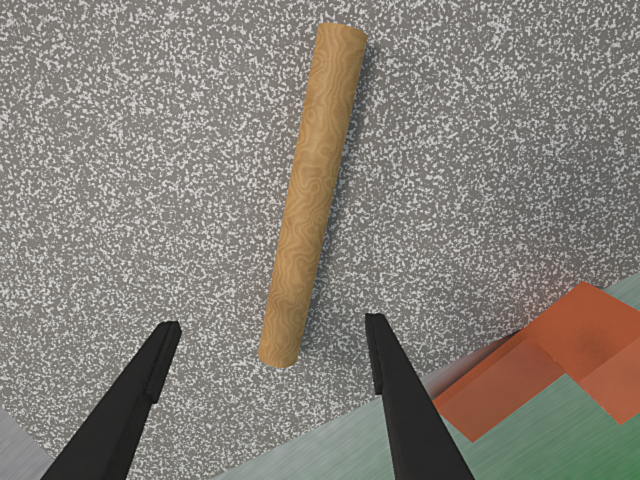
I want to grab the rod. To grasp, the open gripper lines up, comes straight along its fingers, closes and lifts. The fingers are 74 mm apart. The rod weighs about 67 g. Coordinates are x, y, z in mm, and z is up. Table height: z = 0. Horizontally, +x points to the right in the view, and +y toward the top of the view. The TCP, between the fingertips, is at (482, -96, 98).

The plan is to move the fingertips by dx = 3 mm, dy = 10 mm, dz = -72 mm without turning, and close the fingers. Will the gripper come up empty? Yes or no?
Yes

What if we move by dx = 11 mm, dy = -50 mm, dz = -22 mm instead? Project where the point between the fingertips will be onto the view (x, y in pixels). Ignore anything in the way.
(303, 390)
